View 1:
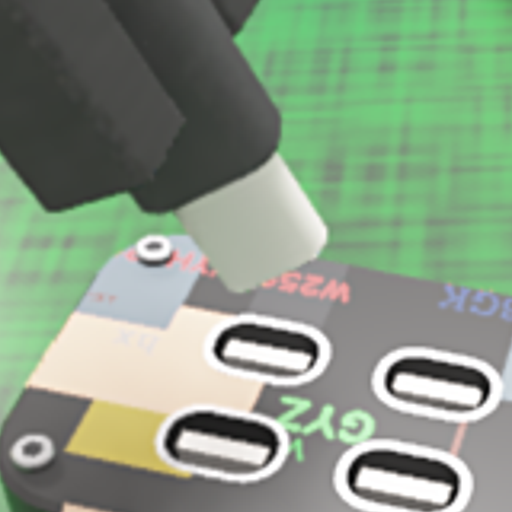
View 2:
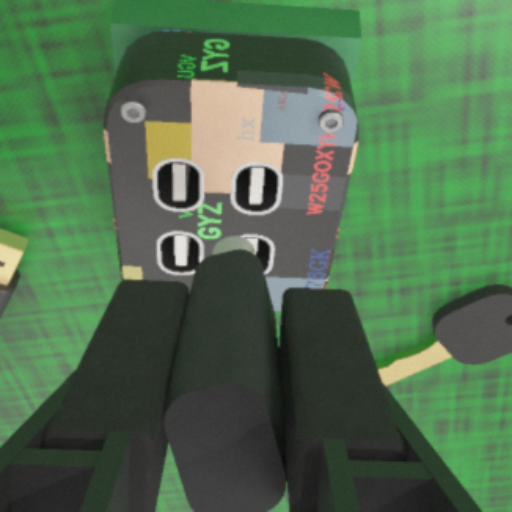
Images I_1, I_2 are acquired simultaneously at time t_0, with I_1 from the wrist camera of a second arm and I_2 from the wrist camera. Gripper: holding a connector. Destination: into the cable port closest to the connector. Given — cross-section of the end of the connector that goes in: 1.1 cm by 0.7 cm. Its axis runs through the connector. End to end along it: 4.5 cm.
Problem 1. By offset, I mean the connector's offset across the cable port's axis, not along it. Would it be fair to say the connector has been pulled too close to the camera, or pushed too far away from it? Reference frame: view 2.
pushed
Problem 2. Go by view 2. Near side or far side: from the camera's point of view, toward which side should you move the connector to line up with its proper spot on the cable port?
Near side
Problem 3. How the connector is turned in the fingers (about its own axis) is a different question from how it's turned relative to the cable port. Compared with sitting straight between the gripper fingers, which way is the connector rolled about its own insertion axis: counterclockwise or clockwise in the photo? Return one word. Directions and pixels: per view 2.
counterclockwise
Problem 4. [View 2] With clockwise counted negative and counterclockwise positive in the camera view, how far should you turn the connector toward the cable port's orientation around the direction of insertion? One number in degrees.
-18°
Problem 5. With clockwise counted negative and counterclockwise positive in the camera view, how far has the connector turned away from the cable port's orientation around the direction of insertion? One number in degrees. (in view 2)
+18°
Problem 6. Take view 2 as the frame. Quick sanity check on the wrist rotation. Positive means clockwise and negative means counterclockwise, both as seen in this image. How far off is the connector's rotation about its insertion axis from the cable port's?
-18°
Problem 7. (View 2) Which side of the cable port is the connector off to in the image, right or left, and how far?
Left, 3.1 mm
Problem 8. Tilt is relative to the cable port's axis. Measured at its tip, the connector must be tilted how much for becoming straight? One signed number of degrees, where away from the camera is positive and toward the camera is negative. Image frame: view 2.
-29°
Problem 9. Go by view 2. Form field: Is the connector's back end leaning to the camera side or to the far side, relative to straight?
The back end leans 29° to the camera side.
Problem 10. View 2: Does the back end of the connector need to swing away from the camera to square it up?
Yes
